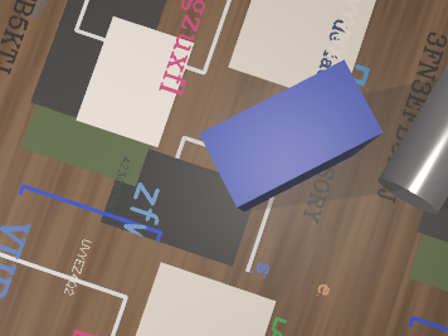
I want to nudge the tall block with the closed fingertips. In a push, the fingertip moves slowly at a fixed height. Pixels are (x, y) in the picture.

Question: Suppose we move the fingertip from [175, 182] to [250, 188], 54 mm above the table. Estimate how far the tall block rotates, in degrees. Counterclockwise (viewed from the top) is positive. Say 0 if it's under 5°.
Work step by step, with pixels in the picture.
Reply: In the picture, it goes mostly right.
The center of mass is at [287, 146]. Projected to the push's height, it's at [289, 139].
The push's line passes below the center of mass.
Pushing right, below the center of mass, turns it counterclockwise.
Answer: 14
